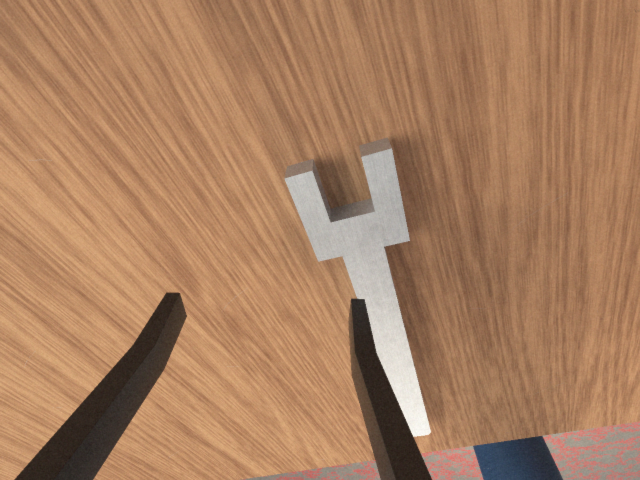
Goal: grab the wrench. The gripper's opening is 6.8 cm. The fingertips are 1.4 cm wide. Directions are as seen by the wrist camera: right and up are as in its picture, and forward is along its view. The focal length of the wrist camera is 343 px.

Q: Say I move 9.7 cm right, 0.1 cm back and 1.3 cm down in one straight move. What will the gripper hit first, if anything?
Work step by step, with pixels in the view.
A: Path of the gripper's tip: (266, 307) to (505, 341)
Height above the table: 4.1 cm to 4.9 cm
Nothing is in the way.
Answer: Nothing
